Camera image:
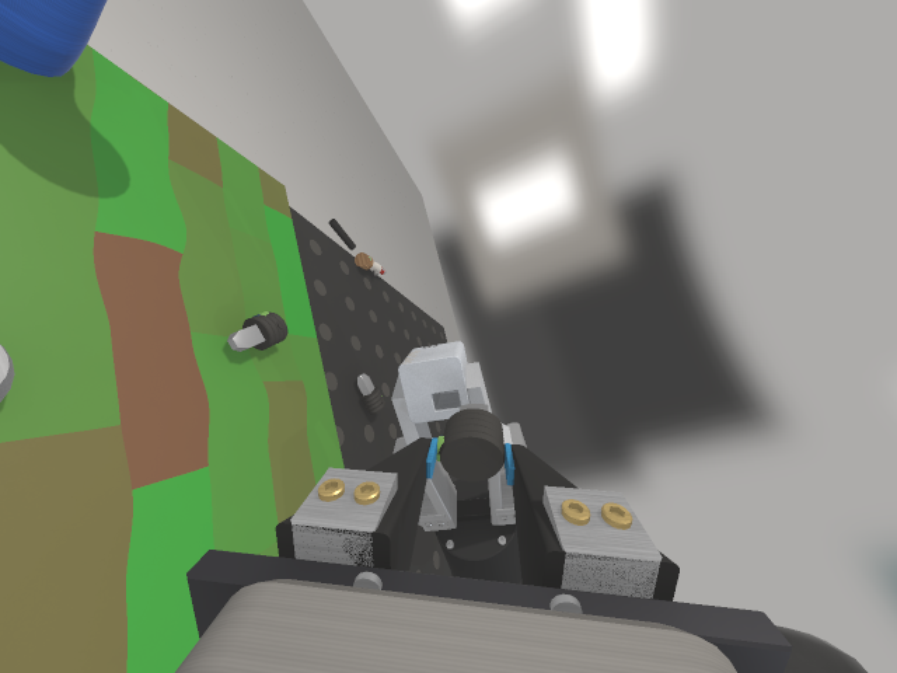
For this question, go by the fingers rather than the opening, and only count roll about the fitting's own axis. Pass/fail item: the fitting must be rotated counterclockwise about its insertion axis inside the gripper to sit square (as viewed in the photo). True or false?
False
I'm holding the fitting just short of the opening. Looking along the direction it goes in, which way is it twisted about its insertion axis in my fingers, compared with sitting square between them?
Counterclockwise
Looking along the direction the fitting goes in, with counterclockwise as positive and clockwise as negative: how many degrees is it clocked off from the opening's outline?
-6°
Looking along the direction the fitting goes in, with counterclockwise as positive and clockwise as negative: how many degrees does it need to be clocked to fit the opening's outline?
6°
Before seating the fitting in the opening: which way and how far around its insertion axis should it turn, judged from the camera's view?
counterclockwise 6°
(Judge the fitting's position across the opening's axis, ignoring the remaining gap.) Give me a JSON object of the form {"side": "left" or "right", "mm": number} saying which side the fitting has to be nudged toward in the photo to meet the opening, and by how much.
{"side": "left", "mm": 14.4}
